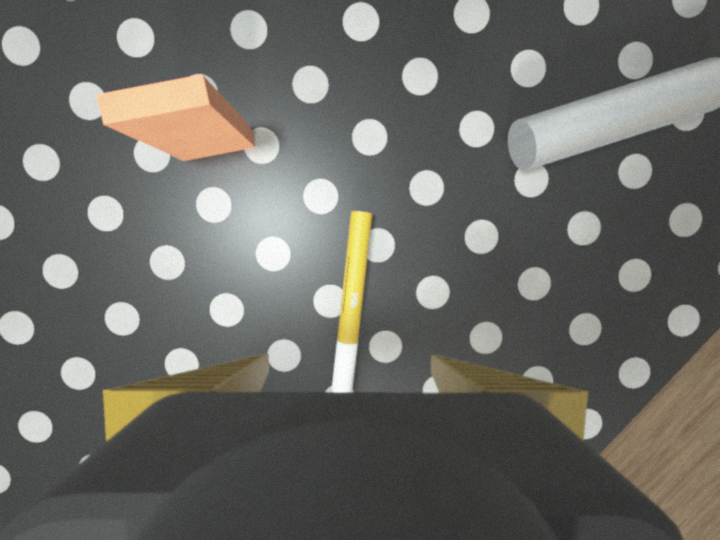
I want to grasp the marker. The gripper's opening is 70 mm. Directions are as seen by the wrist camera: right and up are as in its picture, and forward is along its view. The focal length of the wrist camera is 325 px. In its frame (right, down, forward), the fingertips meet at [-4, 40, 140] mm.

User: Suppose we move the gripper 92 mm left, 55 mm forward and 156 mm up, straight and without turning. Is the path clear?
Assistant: No.

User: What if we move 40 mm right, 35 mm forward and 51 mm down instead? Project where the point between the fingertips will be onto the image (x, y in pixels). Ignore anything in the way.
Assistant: [426, 439]

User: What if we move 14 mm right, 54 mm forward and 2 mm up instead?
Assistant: [376, 333]

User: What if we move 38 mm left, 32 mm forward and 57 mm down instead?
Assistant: [280, 452]

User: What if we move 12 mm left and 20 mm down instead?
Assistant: [322, 410]
